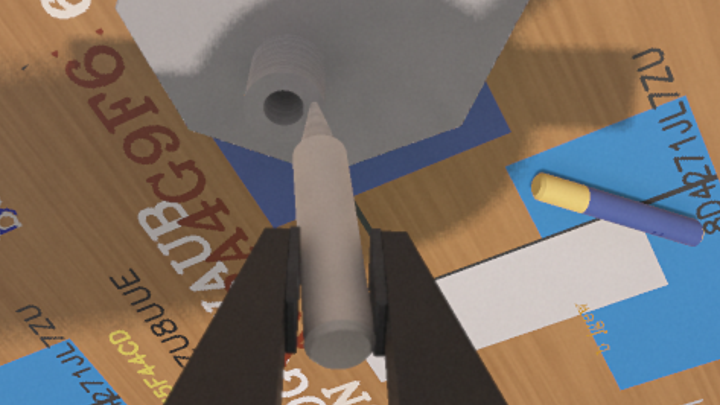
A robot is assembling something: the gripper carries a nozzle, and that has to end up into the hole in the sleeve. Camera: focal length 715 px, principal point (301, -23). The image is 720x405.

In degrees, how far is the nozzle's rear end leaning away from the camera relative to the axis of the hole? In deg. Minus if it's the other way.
4

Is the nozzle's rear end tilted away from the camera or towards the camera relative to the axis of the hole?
Away

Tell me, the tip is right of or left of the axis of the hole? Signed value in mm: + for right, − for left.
7

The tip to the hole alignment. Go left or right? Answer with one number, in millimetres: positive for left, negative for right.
7

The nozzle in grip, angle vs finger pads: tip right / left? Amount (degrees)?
Left, 5°

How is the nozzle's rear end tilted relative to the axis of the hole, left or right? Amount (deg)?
Right, 5°

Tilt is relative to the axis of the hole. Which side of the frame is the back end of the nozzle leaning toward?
Right

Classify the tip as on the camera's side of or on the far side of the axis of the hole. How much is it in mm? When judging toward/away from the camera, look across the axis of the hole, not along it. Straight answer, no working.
Camera's side, 2 mm

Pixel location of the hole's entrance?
(283, 108)

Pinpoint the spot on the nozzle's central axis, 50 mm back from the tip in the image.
(333, 283)

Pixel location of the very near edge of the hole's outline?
(284, 90)

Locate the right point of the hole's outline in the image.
(304, 109)

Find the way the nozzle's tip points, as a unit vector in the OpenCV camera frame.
[-0.05, -0.45, 0.89]

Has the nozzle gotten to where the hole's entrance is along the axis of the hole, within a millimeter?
Yes

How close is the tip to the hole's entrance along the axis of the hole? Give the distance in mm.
0 mm

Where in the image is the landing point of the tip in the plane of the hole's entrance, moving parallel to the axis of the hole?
(314, 104)

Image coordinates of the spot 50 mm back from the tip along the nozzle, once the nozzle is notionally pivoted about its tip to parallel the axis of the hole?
(308, 266)
